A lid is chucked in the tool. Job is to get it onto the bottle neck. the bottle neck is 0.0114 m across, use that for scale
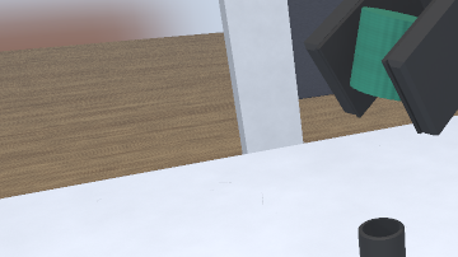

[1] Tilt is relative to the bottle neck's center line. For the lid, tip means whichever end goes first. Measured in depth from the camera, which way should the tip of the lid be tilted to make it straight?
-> Away from the camera
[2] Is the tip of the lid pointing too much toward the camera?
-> Yes
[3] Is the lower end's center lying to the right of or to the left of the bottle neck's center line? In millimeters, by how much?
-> Right, 3.2 mm
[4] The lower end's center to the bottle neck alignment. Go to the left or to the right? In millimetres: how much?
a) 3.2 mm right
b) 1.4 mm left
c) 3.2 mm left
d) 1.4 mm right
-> c
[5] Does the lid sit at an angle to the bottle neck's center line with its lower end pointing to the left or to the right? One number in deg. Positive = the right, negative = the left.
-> -13
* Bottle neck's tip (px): [381, 227]
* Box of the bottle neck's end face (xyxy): [357, 217, 404, 239]
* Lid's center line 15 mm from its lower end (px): [399, 24]
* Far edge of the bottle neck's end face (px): [380, 217]
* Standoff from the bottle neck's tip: 34.5 mm
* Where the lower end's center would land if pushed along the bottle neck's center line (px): [394, 226]
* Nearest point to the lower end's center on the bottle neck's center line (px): [373, 91]
